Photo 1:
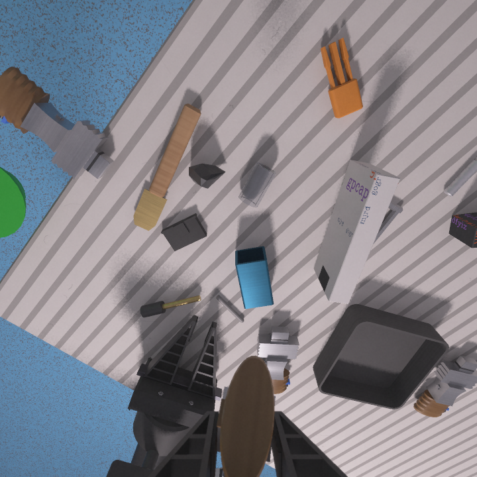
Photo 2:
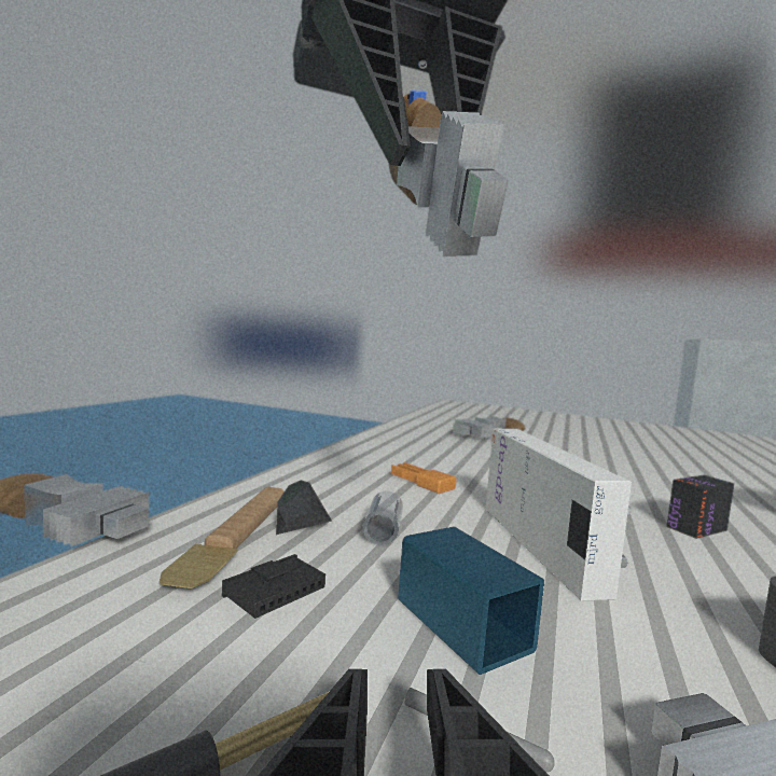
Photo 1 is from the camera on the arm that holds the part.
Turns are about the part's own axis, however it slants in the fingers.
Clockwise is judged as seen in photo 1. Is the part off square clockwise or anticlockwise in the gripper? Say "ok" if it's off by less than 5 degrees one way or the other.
clockwise
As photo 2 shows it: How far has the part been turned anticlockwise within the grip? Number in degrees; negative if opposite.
9
